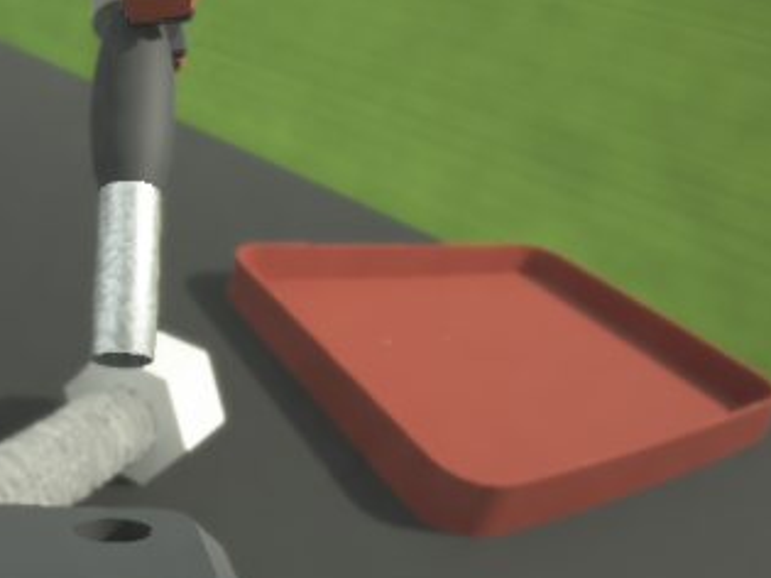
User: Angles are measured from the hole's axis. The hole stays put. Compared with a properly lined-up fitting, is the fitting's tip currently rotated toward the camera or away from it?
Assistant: The tip is rotated 21.6° toward the camera.
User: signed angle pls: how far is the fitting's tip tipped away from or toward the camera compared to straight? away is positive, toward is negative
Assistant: -21.6°
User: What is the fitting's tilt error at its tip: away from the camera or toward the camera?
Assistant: The tip is off by 21.6° toward the camera.
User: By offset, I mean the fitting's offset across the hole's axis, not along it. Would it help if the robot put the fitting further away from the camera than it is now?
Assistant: No
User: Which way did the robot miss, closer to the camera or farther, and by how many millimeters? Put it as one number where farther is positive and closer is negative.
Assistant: +2.1 mm
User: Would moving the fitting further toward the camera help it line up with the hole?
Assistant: Yes
